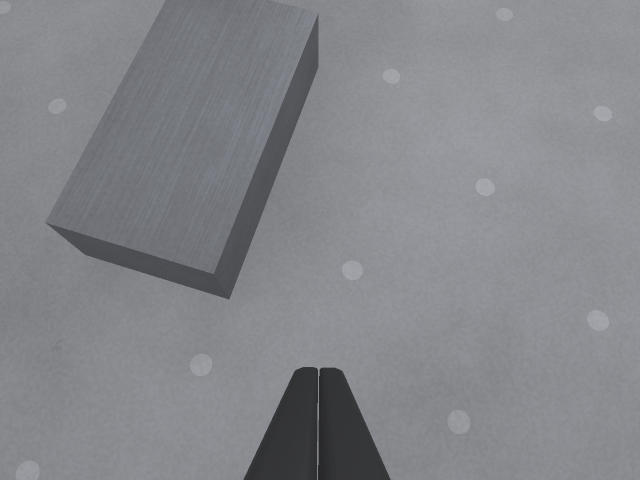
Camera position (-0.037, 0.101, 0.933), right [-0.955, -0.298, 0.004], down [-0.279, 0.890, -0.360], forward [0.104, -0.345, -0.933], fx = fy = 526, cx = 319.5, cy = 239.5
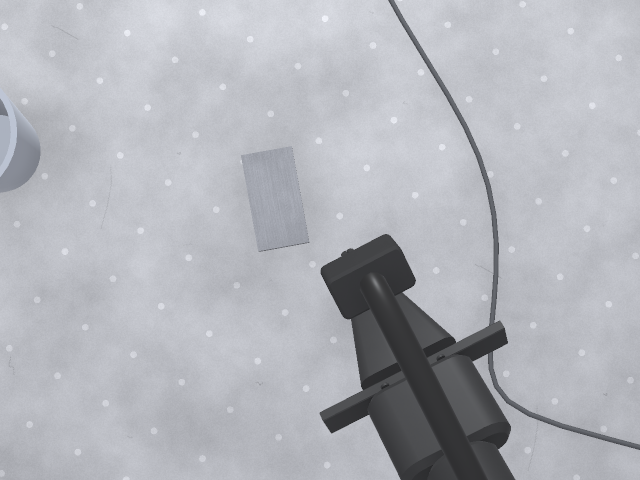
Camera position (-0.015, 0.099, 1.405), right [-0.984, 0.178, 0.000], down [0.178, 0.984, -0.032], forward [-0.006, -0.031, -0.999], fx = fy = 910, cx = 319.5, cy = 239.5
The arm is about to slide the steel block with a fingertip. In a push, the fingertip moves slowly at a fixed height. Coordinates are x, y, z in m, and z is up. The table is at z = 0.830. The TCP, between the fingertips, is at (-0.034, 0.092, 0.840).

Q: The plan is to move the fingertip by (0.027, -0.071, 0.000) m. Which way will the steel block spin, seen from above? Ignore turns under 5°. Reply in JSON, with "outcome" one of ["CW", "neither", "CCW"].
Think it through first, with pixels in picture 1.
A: The push goes from (318, 378) to (299, 30).
In picture 1, it goes mostly up.
The center of mass is at (202, 132). Projected to the push's height, it's at (200, 127).
The push's line passes right of the center of mass.
Pushing up, right of the center of mass, turns it counterclockwise.
Answer: {"outcome": "CCW"}
